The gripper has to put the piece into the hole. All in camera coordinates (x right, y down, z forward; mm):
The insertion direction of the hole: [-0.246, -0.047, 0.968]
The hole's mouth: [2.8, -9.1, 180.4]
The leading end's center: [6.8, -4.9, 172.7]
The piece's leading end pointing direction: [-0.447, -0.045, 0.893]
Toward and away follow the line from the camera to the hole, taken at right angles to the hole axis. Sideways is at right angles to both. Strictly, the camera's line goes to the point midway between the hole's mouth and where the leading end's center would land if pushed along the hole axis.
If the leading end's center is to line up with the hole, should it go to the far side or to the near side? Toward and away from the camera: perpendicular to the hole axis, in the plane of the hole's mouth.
Near side
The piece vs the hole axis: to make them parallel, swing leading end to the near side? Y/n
No
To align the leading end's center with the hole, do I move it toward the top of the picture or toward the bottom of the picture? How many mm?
Up, 4 mm
